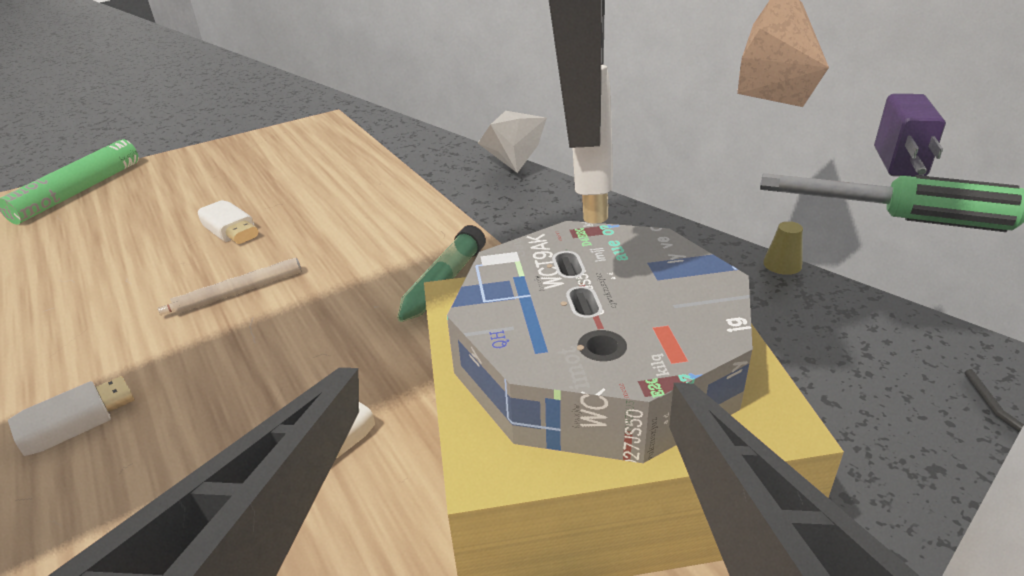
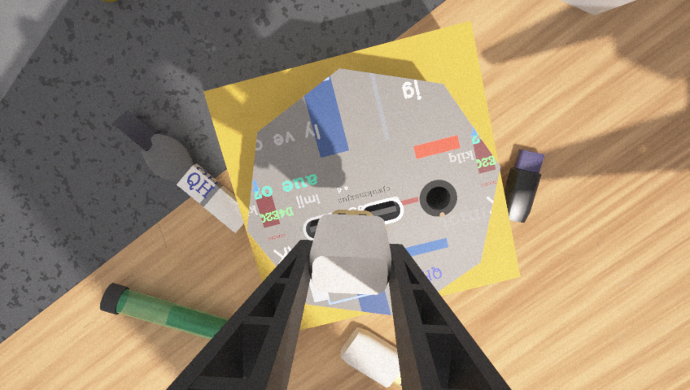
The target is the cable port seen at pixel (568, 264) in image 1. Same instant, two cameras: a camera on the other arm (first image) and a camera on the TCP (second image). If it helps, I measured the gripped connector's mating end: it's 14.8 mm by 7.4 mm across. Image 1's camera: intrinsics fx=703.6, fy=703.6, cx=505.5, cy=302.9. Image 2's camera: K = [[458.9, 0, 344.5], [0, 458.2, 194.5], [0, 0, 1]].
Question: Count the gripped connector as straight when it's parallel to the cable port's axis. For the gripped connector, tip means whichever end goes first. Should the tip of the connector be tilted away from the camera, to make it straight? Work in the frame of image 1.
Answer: Yes
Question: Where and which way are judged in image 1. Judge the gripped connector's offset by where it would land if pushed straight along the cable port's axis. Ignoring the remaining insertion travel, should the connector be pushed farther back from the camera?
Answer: Yes.
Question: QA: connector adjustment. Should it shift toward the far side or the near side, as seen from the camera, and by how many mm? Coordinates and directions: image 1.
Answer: Far side, 9.9 mm
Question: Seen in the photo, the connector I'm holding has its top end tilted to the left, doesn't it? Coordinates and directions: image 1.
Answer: Yes
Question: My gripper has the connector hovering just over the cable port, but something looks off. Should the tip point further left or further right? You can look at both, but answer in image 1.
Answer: Further left.
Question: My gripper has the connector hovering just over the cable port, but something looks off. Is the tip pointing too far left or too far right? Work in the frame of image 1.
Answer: Too far right.
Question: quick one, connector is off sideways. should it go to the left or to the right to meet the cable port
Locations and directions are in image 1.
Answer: to the left
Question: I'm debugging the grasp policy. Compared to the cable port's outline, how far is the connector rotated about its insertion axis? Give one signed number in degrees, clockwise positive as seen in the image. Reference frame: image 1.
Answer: 17°
